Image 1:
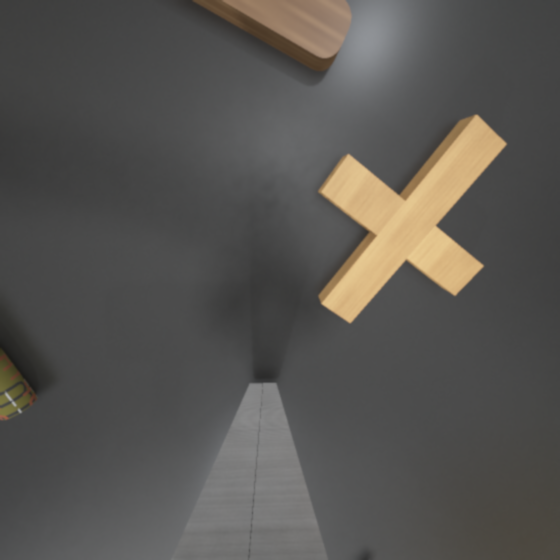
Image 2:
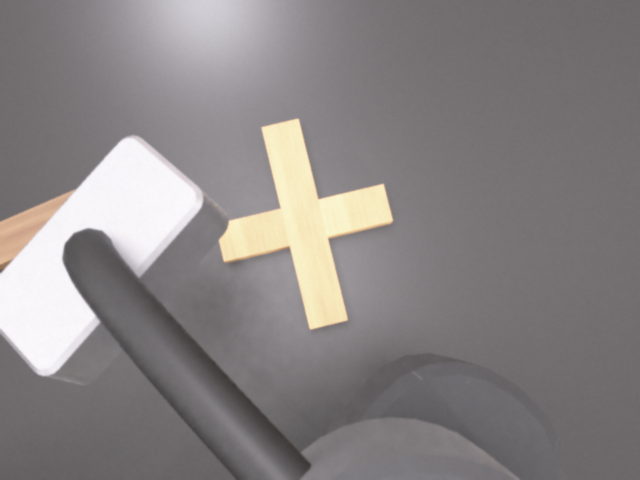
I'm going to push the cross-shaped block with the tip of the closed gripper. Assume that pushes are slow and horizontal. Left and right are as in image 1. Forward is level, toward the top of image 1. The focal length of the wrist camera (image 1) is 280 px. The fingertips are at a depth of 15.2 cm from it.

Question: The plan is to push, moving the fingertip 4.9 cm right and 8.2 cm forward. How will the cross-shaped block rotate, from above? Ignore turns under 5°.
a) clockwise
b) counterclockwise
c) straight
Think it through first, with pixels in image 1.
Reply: The push goes from [263, 391] to [367, 242].
In image 1, it goes mostly up.
The center of mass is at [401, 229].
The push's line passes left of the center of mass.
Pushing up, left of the center of mass, turns it clockwise.
Answer: a
